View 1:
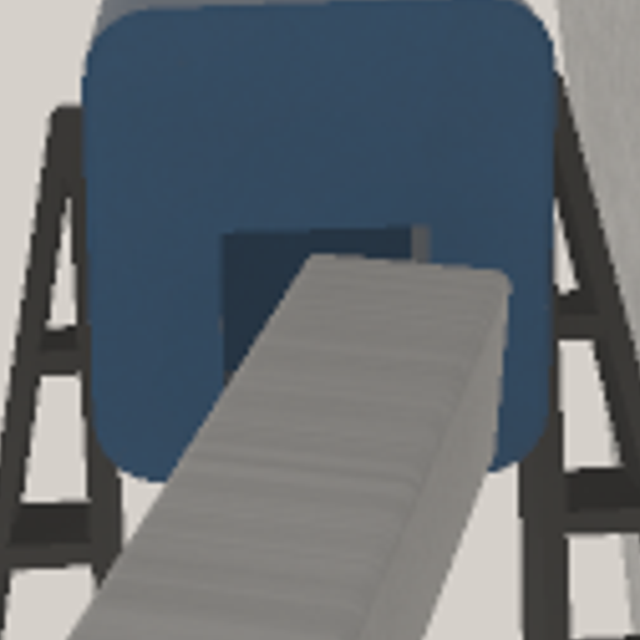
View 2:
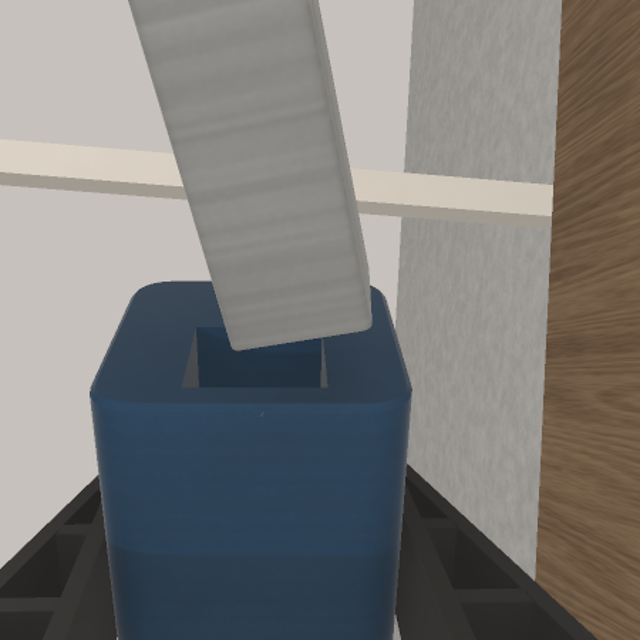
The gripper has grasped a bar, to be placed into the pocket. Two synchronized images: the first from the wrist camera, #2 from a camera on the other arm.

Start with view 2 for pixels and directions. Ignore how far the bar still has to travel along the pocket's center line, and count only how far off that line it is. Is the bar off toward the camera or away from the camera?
toward the camera
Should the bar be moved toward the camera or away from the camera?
away from the camera
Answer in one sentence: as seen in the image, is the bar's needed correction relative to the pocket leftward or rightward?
Its needed correction is leftward.
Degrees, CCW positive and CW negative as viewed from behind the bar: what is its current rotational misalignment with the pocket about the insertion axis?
-4°
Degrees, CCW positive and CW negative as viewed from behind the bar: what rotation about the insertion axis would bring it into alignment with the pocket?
4°
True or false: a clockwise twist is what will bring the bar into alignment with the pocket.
False
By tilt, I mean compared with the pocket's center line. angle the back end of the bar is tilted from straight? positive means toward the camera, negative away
+5°
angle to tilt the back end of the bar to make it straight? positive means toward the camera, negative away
-5°
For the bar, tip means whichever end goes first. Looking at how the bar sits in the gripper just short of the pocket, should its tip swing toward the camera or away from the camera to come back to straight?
Its tip should swing 5° toward the camera.
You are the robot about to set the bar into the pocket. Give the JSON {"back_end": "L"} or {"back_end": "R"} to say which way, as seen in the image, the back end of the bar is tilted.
{"back_end": "L"}
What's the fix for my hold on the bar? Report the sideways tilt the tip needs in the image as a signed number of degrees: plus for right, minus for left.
-13°
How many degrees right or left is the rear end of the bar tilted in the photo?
13° left.
